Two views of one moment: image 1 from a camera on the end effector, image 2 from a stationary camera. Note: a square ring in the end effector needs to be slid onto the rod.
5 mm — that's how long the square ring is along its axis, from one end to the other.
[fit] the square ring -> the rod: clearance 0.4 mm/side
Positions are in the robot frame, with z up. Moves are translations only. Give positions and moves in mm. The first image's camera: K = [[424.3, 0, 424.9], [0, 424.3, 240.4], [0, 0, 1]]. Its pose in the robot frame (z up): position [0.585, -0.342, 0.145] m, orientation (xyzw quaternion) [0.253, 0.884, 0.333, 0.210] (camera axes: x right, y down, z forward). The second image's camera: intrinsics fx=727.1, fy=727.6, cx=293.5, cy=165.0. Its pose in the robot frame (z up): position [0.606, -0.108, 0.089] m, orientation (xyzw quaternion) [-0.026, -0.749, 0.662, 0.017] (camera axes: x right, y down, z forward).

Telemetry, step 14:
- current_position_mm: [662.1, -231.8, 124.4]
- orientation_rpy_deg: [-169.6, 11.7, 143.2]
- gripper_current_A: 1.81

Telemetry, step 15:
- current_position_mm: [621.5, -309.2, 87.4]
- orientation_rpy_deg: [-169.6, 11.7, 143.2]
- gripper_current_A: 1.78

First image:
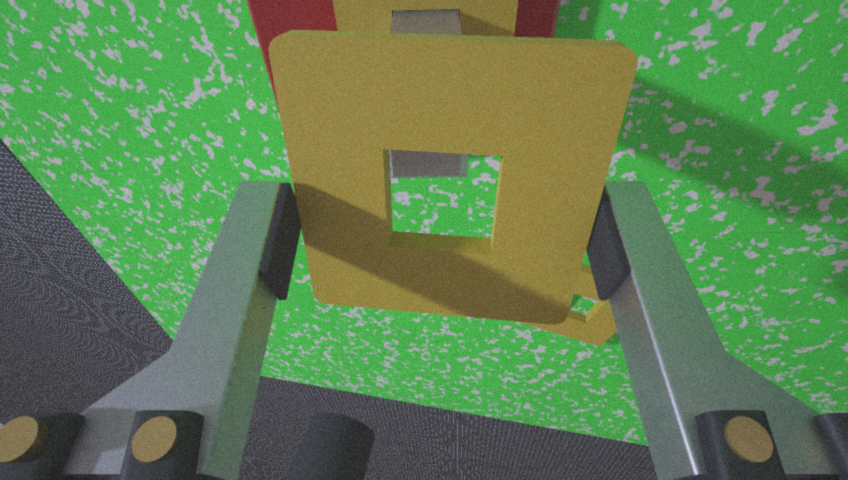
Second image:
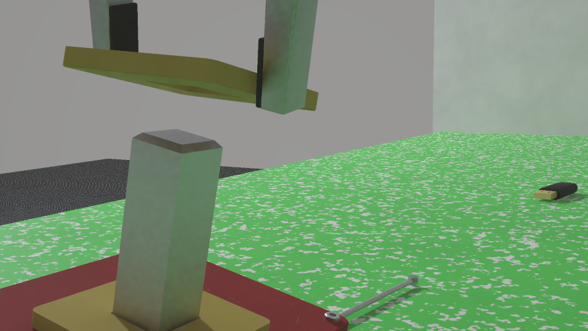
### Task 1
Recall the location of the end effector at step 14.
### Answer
[662.1, -231.8, 124.4]

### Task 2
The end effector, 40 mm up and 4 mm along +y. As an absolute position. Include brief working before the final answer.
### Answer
Now at [621.5, -309.2, 87.4]
Move by [0.0, 4.0, 40.0]
x: 621.5 + 0.0 = 621.5
y: -309.2 + 4.0 = -305.2
z: 87.4 + 40.0 = 127.4
So: [621.5, -305.2, 127.4]
